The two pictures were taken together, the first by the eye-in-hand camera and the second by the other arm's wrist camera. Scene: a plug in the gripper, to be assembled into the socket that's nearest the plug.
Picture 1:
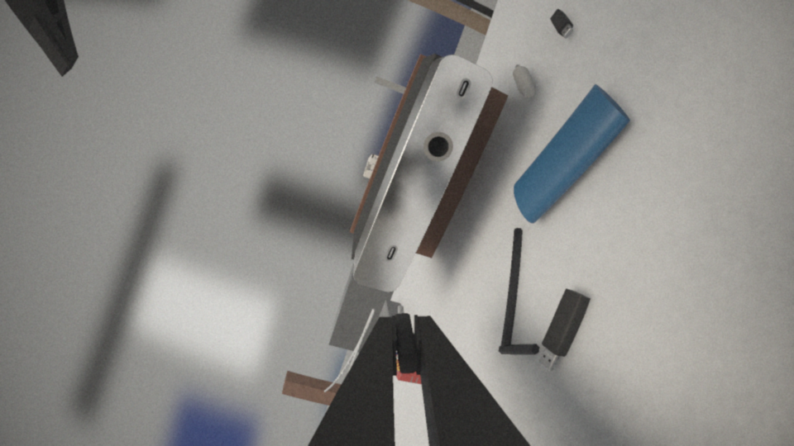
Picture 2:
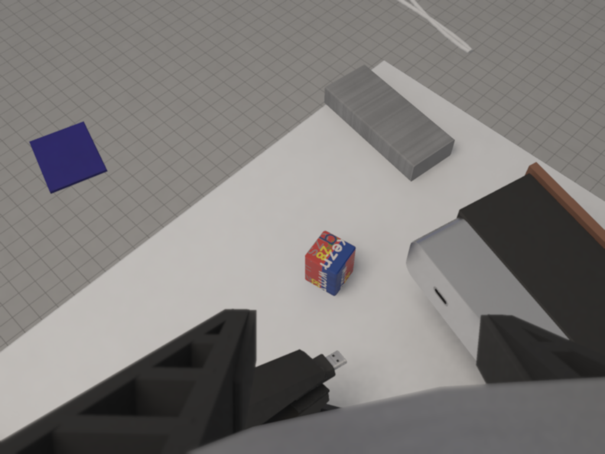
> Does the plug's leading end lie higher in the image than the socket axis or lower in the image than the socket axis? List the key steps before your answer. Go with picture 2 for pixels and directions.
Tip at (342,356), socket at (440,296)
Gap along the axis ≈ 55.3 mm
Pushed straight in, it lands at (443,299)
Its miss has a component of 3.9 px toward the bottom of the picture
Scale that way ≈ 2.2 px/mm
Offset = 3.9 / 2.2 = 1.8 mm
So: Lower
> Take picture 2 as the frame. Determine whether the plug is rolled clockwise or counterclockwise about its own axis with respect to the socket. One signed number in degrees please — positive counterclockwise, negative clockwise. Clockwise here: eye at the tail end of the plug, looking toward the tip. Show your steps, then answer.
Across its tip, its midline runs from (337,350) to (347,362)
Matched to the socket, that would run from (337,348) to (347,363)
So it's rolled about 22° counterclockwise
So: 22
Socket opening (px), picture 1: (391,253)
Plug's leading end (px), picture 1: (400,312)
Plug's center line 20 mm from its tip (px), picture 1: (405,344)
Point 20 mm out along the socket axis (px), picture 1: (393,272)
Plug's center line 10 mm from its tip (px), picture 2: (323,367)
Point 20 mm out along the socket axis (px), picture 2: (405,316)
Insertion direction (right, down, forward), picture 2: [0.86, -0.42, 0.27]
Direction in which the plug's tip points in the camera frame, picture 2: [0.85, -0.44, 0.28]
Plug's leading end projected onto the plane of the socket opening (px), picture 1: (392,250)
